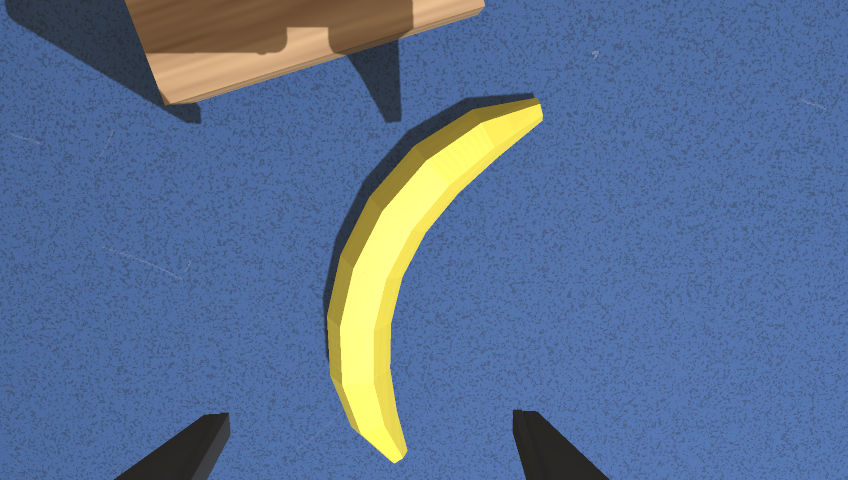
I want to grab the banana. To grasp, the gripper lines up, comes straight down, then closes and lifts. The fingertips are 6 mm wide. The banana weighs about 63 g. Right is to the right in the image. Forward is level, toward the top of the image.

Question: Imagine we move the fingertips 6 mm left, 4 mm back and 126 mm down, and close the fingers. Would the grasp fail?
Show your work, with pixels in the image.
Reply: Open fingertips: (301, 278) and (453, 277)
Their height above the table: 8 mm
Way in: clear.
The fingers overlap it by 15 mm from their tips.
Width at the pads: 28 mm
Once gripped, the pads press on it about 20° from head-on.
Weight: about 63 g
Center of mass: (394, 273), 10 mm horizontally from the middle of where it's gripped
The pads can hold that.
Answer: No.

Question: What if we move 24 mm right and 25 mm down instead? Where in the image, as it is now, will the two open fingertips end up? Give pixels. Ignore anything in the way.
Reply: (348, 374) and (589, 372)

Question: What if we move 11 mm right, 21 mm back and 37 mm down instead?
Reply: (308, 423) and (528, 421)

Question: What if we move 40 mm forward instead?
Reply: (215, 249) and (516, 247)

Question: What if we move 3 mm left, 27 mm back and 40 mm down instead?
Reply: (264, 438) and (479, 435)
